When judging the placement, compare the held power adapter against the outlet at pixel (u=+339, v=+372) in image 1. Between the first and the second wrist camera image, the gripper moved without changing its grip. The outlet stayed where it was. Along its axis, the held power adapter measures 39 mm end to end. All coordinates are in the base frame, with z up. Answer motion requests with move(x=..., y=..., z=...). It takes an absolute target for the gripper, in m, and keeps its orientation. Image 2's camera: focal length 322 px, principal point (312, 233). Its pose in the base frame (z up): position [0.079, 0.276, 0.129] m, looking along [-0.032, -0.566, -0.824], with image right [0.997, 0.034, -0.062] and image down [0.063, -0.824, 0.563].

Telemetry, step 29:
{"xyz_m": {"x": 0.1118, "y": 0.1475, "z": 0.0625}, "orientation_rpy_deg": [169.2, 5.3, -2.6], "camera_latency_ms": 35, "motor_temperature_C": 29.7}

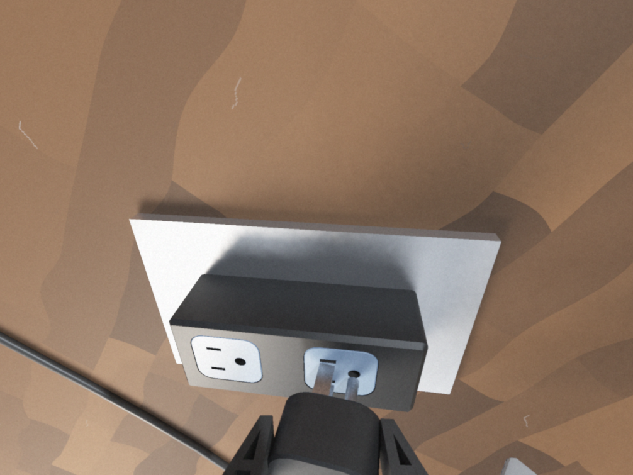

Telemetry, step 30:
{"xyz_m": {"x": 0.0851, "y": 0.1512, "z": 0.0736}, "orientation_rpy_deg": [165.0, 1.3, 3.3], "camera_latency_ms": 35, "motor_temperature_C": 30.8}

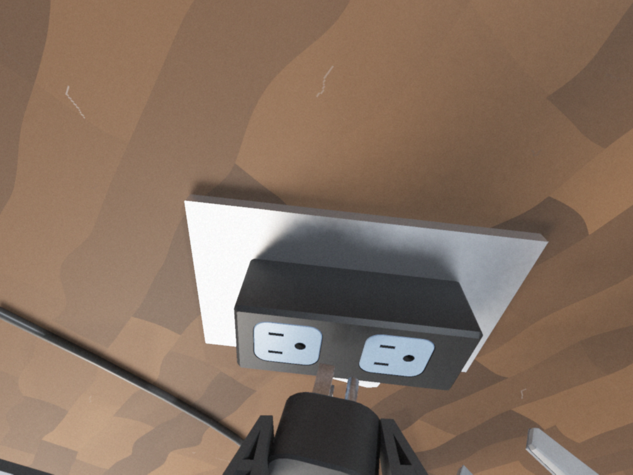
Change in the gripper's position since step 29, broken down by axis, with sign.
{"x": -0.0267, "y": 0.0037, "z": 0.0111}
